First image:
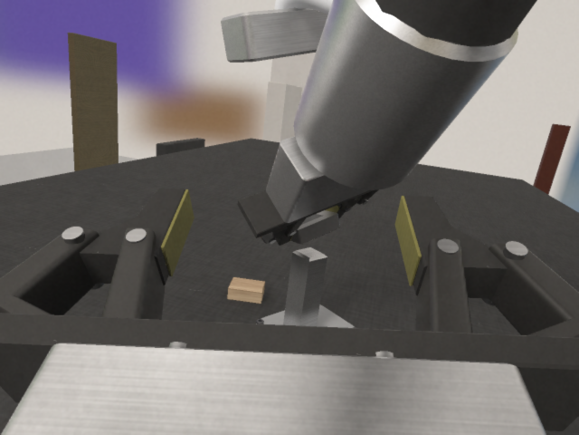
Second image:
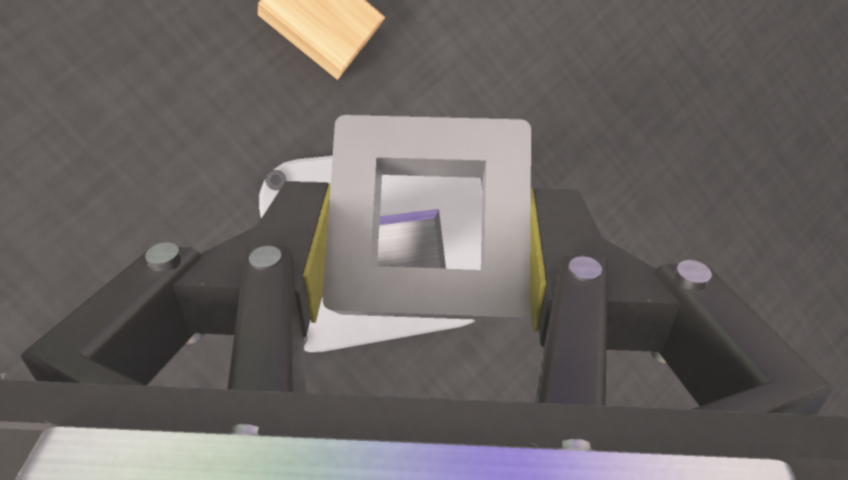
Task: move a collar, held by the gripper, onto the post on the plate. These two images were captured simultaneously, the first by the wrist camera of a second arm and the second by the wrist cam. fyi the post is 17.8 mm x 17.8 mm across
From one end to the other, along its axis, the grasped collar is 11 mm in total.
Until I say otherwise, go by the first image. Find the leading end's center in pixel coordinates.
(309, 232)
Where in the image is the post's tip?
(310, 252)
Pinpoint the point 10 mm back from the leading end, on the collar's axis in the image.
(305, 219)
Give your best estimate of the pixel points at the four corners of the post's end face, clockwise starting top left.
(296, 250), (310, 247), (324, 254), (309, 257)
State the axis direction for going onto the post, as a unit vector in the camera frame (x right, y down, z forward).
[-0.12, 0.95, 0.30]
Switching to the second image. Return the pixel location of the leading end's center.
(430, 225)
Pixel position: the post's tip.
(405, 257)
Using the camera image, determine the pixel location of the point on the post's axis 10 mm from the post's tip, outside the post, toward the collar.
(417, 260)
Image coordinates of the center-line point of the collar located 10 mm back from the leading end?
(429, 213)
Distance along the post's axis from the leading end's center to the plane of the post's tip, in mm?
12.9 mm
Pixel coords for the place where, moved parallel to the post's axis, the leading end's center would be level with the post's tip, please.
(413, 225)
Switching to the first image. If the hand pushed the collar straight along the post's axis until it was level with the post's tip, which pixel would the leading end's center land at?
(306, 248)
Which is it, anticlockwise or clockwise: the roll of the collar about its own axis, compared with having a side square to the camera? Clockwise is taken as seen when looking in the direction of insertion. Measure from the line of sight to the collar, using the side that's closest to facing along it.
Anticlockwise
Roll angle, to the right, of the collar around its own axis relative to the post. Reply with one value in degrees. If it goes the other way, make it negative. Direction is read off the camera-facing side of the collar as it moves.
-11
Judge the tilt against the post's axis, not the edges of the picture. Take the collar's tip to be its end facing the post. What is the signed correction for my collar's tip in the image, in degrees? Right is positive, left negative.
-21°
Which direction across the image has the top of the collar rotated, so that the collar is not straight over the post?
Left
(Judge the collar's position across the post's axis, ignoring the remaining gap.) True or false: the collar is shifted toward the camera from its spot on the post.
False
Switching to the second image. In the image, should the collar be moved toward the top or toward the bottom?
Bottom
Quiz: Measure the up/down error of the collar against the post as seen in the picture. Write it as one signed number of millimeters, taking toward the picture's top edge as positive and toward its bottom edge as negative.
+6.6 mm
